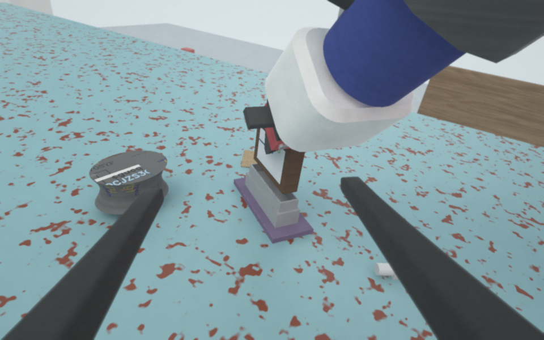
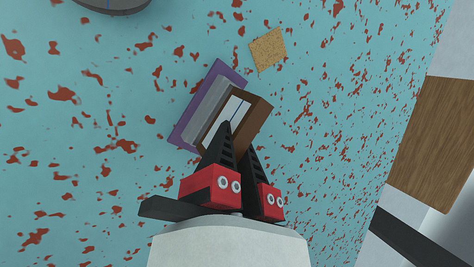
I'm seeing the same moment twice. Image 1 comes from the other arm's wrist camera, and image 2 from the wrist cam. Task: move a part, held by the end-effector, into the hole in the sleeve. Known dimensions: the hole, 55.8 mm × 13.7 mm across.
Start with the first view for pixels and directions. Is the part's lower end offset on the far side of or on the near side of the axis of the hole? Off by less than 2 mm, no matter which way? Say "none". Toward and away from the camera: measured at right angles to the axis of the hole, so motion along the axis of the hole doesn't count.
none
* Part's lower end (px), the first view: (273, 174)
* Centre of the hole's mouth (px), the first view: (272, 180)
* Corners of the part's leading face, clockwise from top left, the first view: (253, 158), (266, 157), (296, 191), (282, 194)
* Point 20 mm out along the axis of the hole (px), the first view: (276, 159)
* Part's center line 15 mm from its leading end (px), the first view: (276, 158)
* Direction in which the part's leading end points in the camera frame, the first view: [-0.12, 0.85, 0.51]
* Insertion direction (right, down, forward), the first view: [-0.12, 0.85, 0.51]
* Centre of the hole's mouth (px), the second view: (217, 118)
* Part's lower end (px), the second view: (220, 120)
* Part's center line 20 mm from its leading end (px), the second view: (231, 129)
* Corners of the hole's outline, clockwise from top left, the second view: (230, 83), (242, 92), (206, 150), (192, 144)
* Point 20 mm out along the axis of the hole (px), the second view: (227, 126)
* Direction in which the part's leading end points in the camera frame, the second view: [-0.44, -0.35, 0.83]
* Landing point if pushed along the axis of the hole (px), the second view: (217, 118)
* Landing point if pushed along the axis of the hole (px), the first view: (272, 180)
